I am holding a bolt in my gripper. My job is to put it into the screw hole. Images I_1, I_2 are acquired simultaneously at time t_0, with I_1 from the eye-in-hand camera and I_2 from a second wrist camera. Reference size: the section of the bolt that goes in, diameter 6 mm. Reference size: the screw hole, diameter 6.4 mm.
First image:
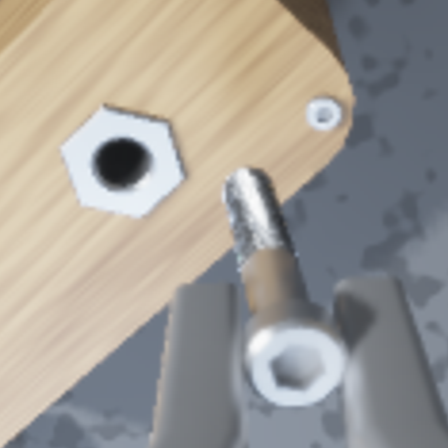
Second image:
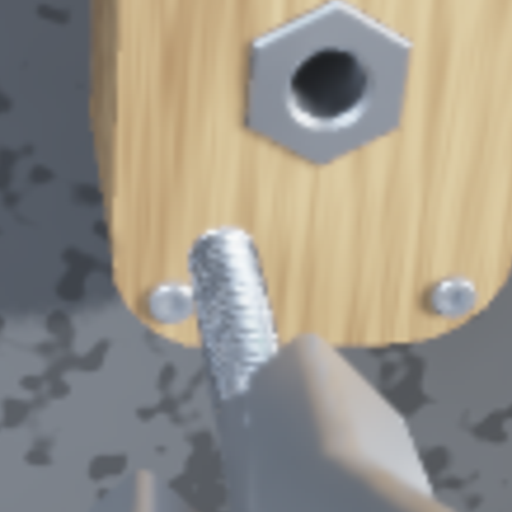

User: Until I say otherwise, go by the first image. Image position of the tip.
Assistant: (248, 189)

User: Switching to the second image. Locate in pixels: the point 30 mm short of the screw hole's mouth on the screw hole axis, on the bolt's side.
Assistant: (411, 277)

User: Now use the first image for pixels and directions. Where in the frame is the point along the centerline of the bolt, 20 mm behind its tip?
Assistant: (270, 271)

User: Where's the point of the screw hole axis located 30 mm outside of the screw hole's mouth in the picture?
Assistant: (112, 299)

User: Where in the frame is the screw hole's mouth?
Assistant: (122, 165)

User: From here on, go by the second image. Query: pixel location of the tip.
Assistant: (222, 255)

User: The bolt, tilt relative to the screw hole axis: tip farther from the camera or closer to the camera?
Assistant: Closer

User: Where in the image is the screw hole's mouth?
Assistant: (329, 88)

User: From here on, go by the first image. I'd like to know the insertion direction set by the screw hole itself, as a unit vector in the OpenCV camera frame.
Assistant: [-0.01, -0.51, 0.86]

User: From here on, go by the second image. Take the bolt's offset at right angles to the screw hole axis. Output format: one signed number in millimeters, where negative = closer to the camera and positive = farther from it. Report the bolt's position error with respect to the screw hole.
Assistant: 7

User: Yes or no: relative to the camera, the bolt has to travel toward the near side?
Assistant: Yes

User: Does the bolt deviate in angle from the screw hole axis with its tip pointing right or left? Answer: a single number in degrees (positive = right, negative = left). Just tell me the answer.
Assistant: 2.3

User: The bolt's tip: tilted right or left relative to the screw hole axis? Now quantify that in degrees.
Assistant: 2.3° right

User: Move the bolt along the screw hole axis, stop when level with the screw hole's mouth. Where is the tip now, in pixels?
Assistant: (209, 204)

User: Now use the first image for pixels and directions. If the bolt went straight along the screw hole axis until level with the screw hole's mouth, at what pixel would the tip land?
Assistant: (245, 156)

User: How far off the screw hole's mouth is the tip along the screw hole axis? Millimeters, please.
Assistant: 8 mm

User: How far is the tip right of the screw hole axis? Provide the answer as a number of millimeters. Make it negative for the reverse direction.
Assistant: 15

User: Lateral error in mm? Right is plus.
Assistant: 15 mm

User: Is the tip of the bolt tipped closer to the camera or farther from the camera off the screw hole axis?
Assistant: Farther
